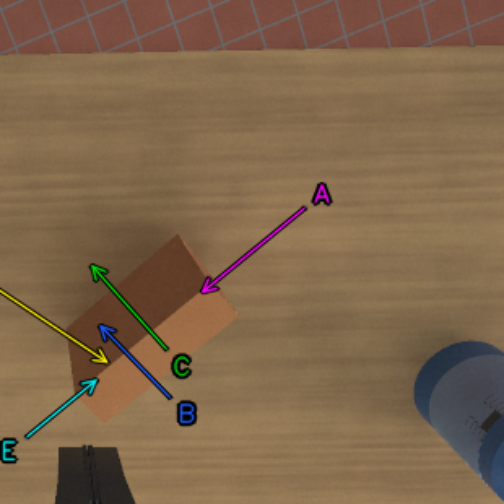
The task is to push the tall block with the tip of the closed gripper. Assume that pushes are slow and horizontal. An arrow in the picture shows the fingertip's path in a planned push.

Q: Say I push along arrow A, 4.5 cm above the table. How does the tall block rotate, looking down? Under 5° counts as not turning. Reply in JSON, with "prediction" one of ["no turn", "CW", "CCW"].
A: {"prediction": "no turn"}
